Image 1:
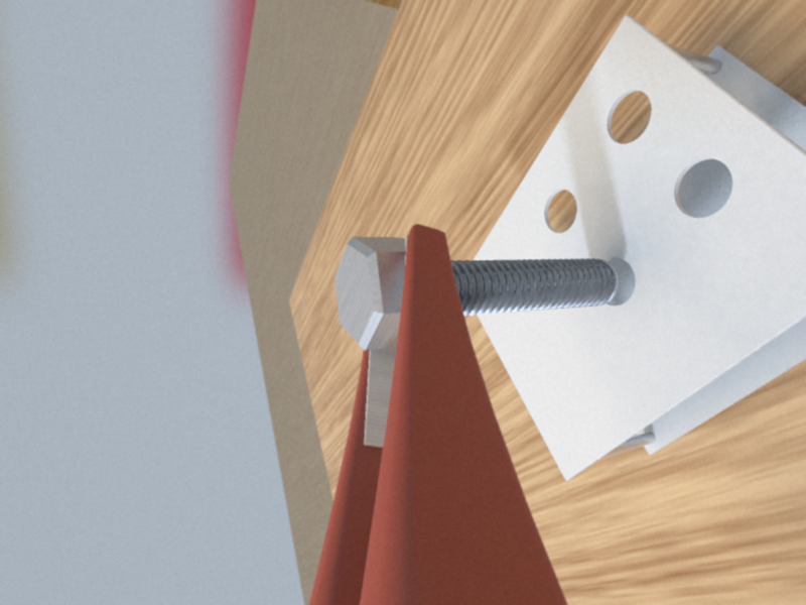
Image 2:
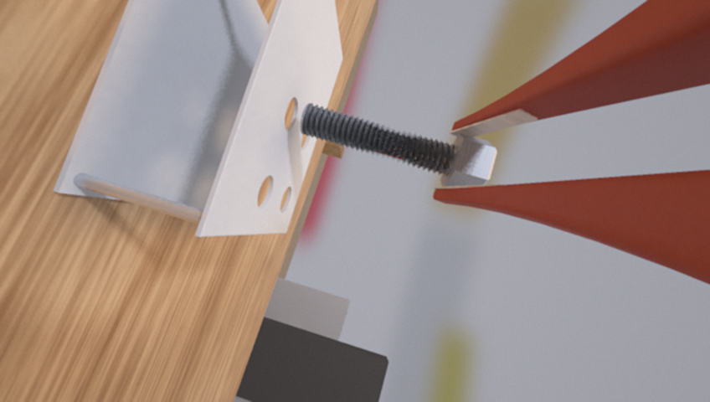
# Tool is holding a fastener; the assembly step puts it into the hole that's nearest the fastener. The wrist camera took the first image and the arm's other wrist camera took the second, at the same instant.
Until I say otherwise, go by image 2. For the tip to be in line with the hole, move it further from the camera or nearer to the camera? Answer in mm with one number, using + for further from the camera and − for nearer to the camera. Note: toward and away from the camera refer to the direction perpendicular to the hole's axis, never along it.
-0.1

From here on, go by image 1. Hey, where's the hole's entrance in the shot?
(613, 281)

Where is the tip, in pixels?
(598, 282)

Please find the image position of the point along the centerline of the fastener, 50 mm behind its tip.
(477, 287)

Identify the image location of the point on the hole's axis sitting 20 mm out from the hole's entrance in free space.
(571, 283)

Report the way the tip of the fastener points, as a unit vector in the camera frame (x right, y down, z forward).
[0.88, -0.05, 0.48]

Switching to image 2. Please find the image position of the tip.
(305, 118)

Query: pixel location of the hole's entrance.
(291, 114)

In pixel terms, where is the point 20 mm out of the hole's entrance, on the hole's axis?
(330, 125)

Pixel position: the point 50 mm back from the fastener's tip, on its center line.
(405, 147)

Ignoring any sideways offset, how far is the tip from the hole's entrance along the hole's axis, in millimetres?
7.2 mm

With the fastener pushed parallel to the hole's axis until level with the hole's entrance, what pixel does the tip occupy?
(291, 114)

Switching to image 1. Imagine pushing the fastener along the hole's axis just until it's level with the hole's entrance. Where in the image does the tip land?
(613, 281)

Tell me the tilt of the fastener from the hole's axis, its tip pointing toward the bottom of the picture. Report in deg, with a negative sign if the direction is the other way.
0.1
